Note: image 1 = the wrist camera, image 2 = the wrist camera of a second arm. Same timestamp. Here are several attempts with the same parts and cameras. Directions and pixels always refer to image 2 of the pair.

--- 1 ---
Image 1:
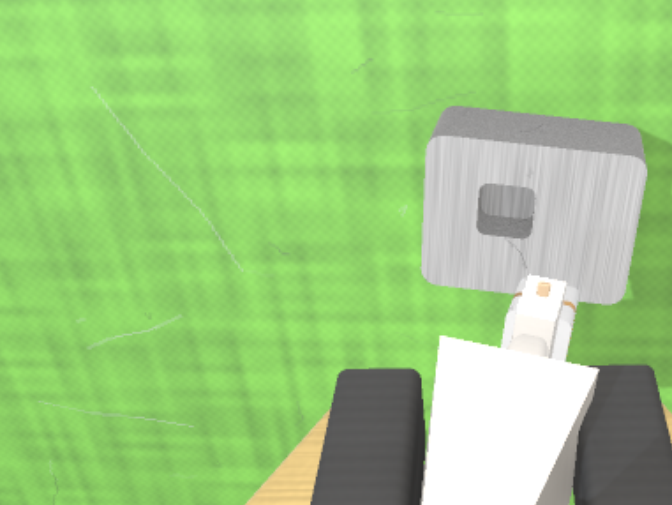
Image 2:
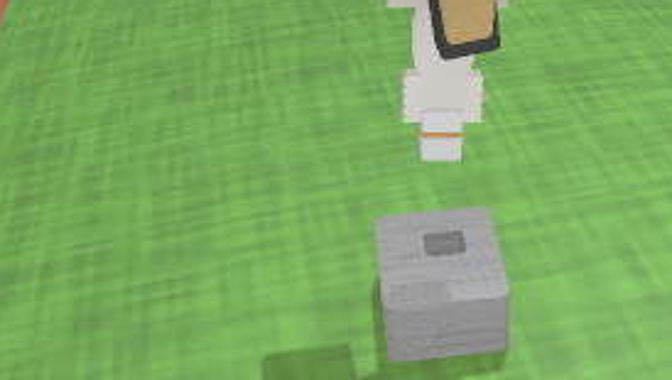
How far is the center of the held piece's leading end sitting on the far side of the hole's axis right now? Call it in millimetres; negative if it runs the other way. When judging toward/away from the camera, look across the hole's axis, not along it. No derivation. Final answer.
-8.3
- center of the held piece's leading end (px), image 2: x=440, y=153

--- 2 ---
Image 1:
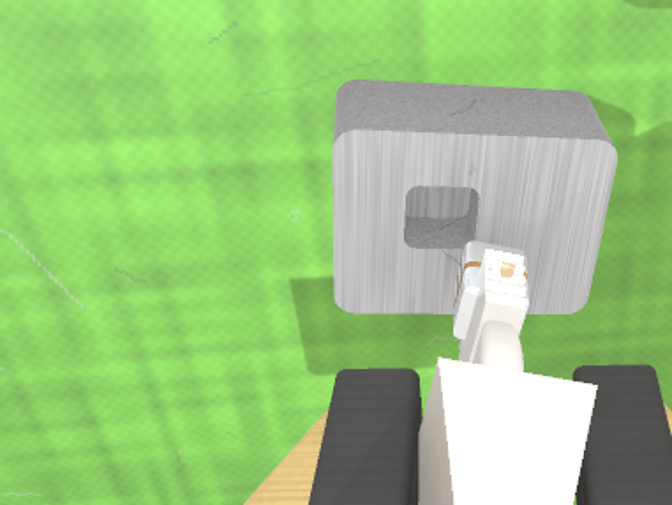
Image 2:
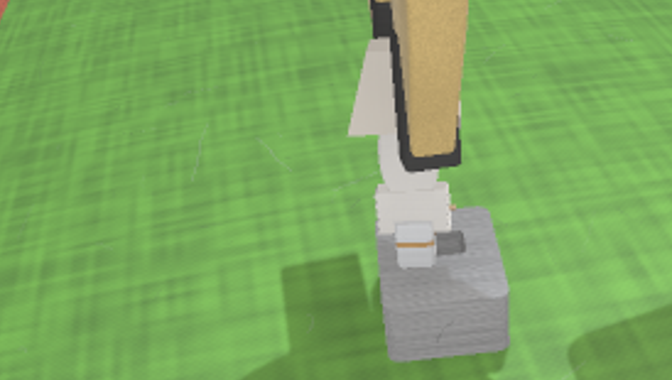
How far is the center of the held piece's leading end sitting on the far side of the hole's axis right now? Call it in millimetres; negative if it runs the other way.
-7.7
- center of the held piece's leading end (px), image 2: x=417, y=258
